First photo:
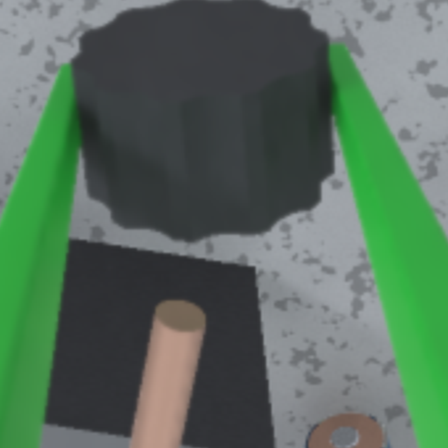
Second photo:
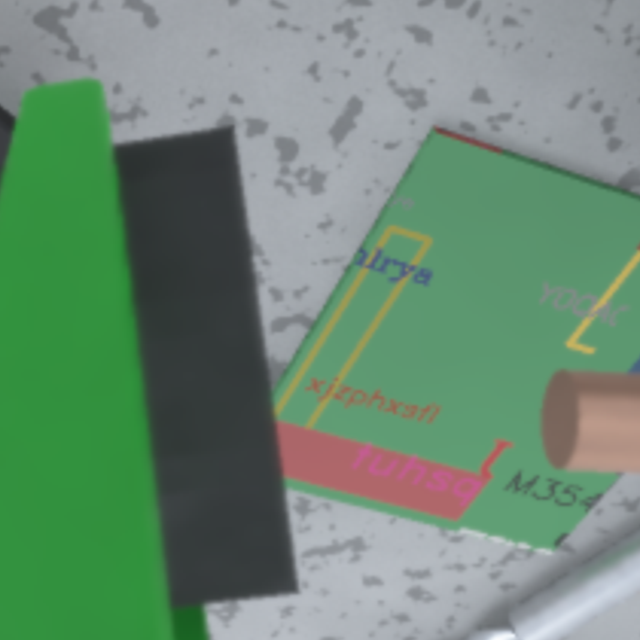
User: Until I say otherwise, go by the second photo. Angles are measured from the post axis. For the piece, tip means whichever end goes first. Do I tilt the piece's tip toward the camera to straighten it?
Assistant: No.
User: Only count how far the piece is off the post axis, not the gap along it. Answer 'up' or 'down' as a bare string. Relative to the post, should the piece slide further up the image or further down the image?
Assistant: down
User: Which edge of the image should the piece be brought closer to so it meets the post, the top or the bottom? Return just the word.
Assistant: bottom
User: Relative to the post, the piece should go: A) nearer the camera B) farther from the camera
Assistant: A
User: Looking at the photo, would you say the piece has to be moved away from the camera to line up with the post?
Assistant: No
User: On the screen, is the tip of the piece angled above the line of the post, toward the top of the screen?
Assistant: Yes
